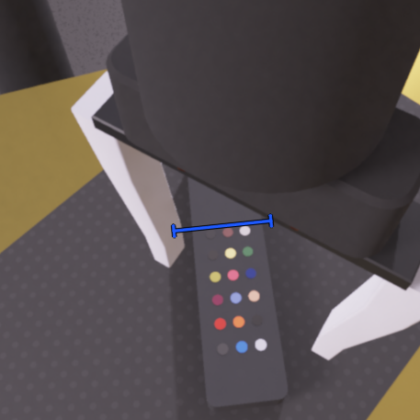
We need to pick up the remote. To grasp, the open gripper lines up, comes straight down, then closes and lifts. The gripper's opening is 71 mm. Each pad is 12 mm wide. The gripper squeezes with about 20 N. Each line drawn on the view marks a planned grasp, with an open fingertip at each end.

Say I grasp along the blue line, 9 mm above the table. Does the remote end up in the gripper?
Yes.
